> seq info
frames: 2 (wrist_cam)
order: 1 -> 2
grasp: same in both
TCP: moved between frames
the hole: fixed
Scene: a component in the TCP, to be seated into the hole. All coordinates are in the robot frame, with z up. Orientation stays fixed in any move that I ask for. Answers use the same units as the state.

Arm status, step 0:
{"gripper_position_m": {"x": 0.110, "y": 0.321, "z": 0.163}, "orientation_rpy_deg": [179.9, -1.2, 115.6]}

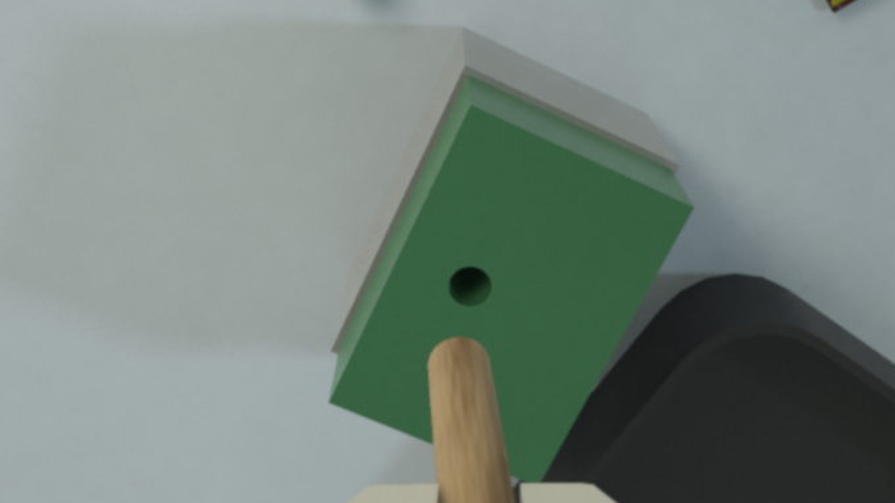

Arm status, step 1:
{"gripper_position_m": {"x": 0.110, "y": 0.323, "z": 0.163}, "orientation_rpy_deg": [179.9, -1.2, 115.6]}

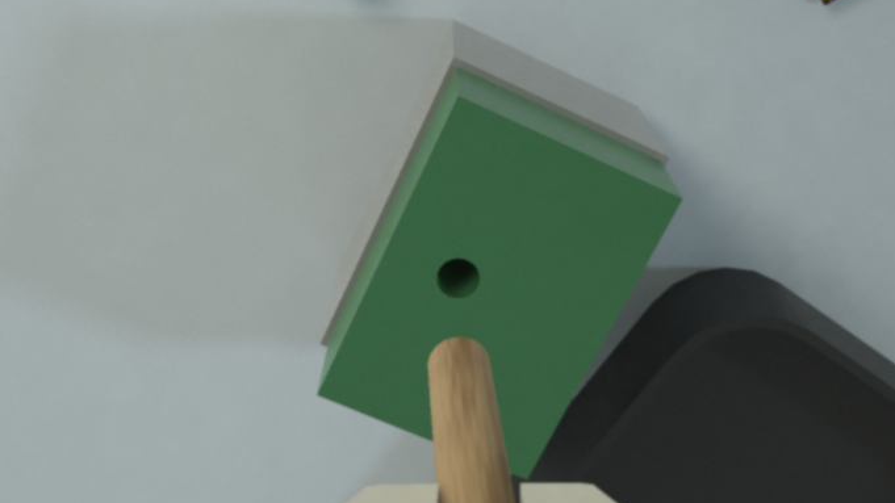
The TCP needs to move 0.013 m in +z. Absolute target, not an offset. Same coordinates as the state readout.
{"x": 0.110, "y": 0.323, "z": 0.176}
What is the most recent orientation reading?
[179.9, -1.2, 115.6]
